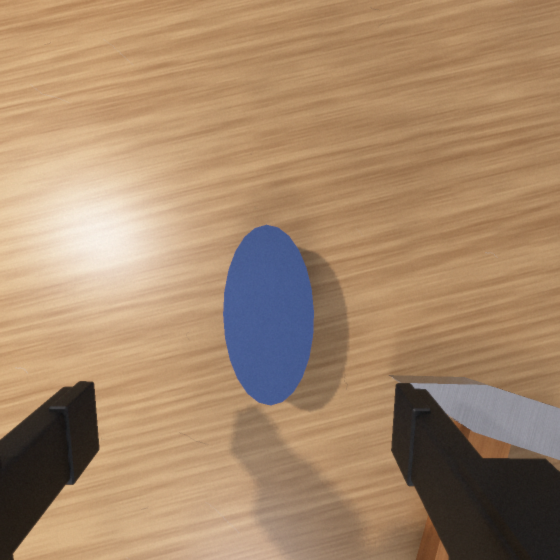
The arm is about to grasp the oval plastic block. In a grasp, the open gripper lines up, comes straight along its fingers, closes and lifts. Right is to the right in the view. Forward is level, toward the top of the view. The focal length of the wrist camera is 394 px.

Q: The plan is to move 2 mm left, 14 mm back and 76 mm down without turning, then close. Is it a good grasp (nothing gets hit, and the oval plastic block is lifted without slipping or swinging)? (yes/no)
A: no

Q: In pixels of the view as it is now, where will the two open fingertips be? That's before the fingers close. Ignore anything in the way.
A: (158, 405) and (347, 406)

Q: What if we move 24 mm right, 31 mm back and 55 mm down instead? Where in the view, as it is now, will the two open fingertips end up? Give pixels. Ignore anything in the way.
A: (199, 452) and (410, 453)

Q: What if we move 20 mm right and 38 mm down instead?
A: (184, 392) and (413, 393)

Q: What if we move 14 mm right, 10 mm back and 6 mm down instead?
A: (143, 442) and (427, 443)

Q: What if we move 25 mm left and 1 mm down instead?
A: (24, 415) and (318, 416)

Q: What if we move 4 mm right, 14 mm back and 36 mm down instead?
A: (144, 428) and (379, 429)

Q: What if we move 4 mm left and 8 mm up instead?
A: (72, 423) and (387, 424)

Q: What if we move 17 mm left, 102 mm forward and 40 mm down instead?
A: (107, 165) and (324, 167)
